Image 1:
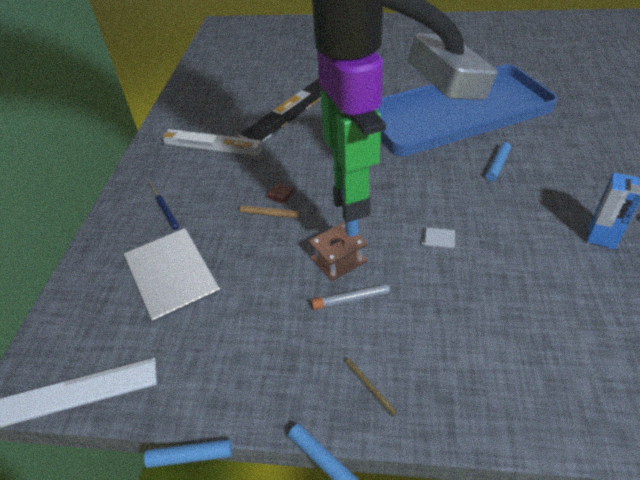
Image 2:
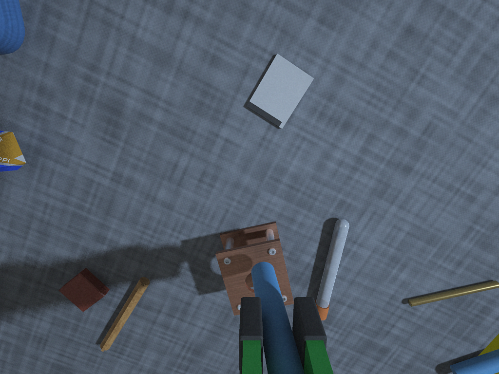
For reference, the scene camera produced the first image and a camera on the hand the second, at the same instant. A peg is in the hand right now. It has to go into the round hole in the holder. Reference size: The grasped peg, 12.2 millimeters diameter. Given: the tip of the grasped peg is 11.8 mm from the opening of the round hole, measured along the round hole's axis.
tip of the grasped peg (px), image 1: x=351, y=231
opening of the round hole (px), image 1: x=336, y=243
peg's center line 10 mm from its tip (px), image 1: x=351, y=224
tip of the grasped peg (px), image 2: x=262, y=271
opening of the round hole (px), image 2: x=257, y=282
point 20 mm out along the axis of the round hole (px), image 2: x=259, y=306
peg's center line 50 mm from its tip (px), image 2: x=282, y=359
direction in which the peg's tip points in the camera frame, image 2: [-0.10, -0.35, 0.93]
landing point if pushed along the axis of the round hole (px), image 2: x=261, y=259
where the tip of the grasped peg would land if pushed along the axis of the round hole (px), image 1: x=352, y=240
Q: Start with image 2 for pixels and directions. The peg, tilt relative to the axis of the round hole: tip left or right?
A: left
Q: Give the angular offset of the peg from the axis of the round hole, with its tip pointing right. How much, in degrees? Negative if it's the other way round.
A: -5.5
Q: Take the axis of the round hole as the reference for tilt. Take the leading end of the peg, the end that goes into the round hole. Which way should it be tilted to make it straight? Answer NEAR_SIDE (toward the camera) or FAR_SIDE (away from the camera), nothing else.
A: FAR_SIDE
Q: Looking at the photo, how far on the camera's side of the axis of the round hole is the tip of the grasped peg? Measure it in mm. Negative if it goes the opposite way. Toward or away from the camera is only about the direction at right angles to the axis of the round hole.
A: 14.6
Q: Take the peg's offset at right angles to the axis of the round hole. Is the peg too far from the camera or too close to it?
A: Too close to the camera, by 14.6 mm.
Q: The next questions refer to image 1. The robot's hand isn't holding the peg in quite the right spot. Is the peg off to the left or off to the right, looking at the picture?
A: It's off to the right.
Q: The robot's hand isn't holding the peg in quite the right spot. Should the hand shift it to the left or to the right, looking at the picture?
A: It should shift it to the left.
